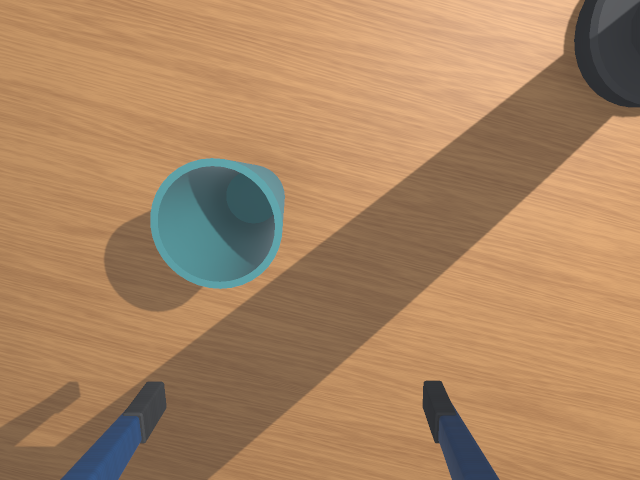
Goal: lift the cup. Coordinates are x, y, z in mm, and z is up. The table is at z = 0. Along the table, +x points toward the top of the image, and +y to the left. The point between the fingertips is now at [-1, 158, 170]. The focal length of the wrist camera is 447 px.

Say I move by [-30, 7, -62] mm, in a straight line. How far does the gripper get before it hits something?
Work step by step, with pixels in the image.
Path of the gripper's tip: [293, 394] to [289, 377]
Height above the table: 170 mm to 108 mm
Nothing is in the way.
Answer: All the way

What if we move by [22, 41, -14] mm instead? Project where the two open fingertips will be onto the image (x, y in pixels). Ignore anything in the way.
[62, 315] and [301, 313]
